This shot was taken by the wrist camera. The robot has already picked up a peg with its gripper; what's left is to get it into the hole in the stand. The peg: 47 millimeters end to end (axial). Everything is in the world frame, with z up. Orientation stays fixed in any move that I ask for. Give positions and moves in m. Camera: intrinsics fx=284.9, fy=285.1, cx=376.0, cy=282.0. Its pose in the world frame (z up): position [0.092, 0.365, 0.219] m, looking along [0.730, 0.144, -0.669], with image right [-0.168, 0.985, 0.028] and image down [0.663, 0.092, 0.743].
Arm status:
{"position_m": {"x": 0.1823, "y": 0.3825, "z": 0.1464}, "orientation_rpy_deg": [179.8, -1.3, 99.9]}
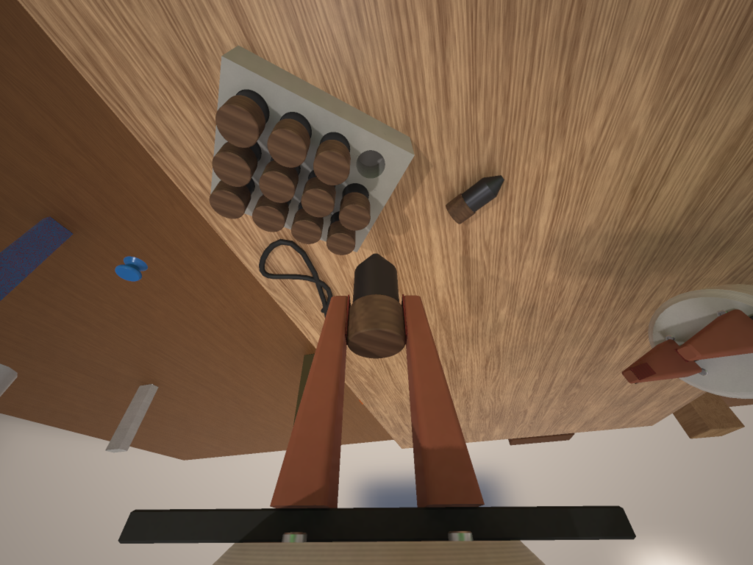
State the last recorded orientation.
[179.8, -1.3, 99.9]
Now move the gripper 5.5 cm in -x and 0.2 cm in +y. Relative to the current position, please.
{"x": -0.0550, "y": 0.0020, "z": 0.0000}
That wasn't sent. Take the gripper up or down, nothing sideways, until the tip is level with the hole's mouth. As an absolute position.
{"x": 0.1823, "y": 0.3825, "z": 0.0564}
